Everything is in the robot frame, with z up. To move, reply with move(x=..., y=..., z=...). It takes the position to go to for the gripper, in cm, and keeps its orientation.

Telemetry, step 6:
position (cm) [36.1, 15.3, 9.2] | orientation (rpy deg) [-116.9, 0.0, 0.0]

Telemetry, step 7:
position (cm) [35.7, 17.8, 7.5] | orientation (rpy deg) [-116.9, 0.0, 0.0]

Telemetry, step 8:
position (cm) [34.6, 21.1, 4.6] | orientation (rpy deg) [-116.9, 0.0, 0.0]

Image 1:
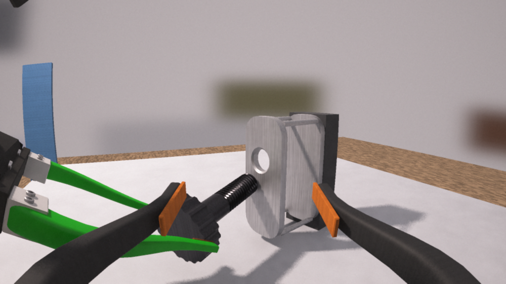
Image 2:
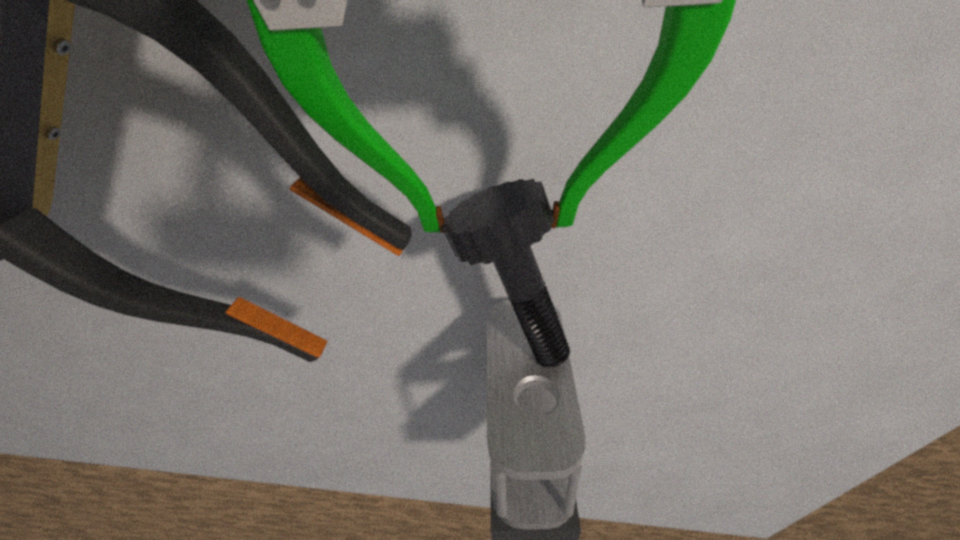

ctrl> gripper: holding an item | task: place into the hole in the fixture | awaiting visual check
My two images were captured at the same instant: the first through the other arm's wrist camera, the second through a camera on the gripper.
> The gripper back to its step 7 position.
move(x=35.7, y=17.8, z=7.5)
